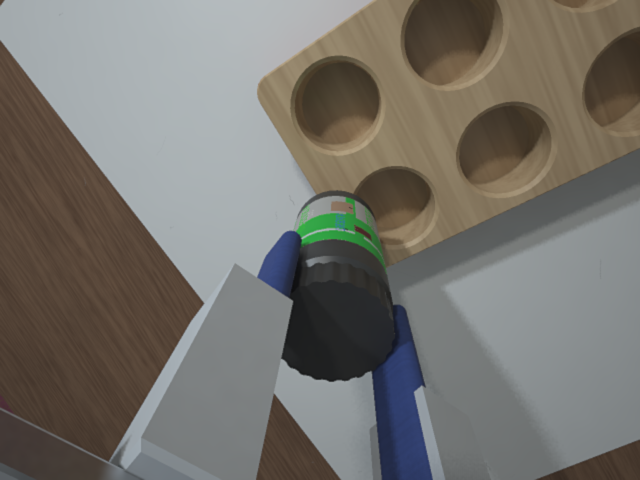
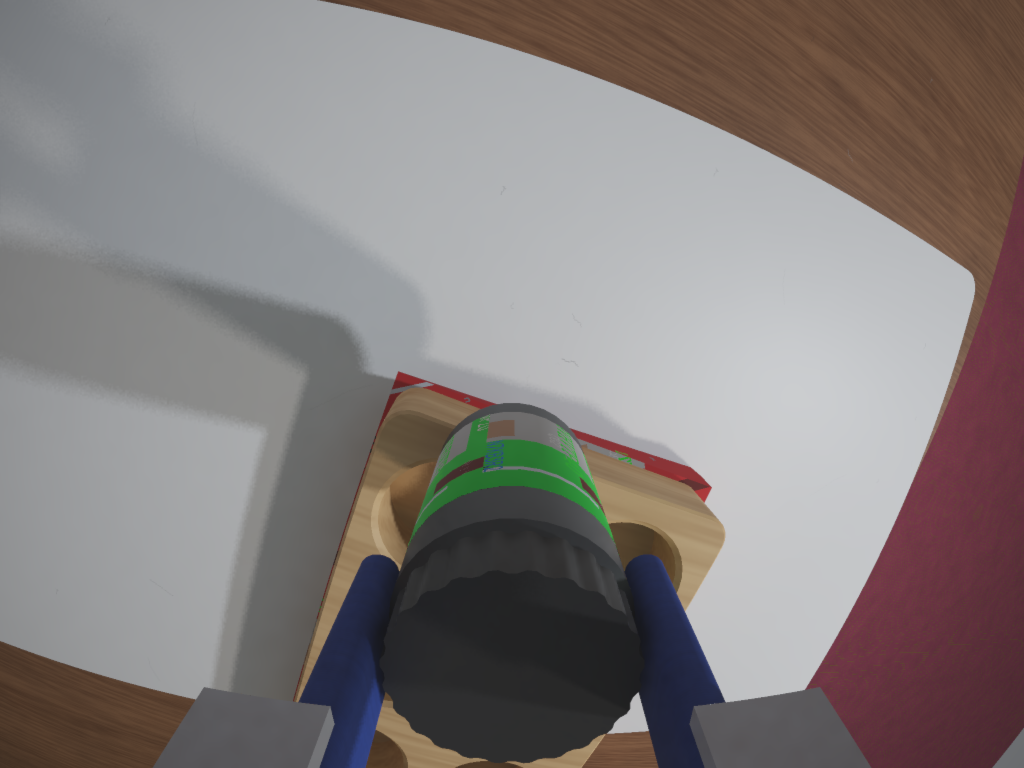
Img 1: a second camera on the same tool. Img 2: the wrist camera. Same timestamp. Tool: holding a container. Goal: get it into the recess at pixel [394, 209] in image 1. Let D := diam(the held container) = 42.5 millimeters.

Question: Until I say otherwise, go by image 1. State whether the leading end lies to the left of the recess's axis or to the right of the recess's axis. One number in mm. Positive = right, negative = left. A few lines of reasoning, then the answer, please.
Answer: Leading end at x=335, y=227, recess at x=394, y=209
Gap along the axis ≈ 13.1 mm
Pushed straight in, it lands at x=337, y=219
Its miss has a component of 57.3 px left
Scale that way ≈ 1.82 px/mm
Offset = 57.3 / 1.82 = 31.5 mm
Final answer: -31.5

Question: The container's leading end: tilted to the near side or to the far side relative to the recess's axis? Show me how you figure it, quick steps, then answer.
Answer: If it were straight, the container would be seen about 21° from end-on
It's seen about 23° from end-on
Its tail end leans 23 - 21 = 2° to the far side, so its leading end points to the near side
Final answer: Near side

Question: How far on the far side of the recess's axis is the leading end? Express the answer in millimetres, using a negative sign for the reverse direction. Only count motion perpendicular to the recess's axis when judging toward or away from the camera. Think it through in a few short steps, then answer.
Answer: Image 1: leading end at x=335, y=227, recess at x=394, y=209
Image 2: leading end at x=512, y=472, recess at x=444, y=527
Let g be the gap along the axis, d the offset away from image 1's camera, and s the offset to the right in image 1
s ≈ -31.5 mm
In image 1 it looks 1.2 mm out along the axis: 0.32 g + 0.92 d + 0.21 s = 1.2
In image 2 it looks -17.9 mm out along the axis: 0.45 g - 0.57 d + 0.68 s = -17.9
Solving: g = 12.9 mm, d = 4.0 mm
Final answer: 4.0
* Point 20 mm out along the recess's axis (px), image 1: x=397, y=222
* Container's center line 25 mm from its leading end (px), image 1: x=335, y=248
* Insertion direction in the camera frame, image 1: [0.11, -0.37, 0.92]
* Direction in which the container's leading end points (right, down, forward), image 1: [0.07, -0.40, 0.91]
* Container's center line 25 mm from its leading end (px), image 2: x=512, y=508
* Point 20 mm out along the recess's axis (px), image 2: x=441, y=557
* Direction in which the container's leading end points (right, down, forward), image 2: [0.00, -0.22, 0.98]
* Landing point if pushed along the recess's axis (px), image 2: x=509, y=456
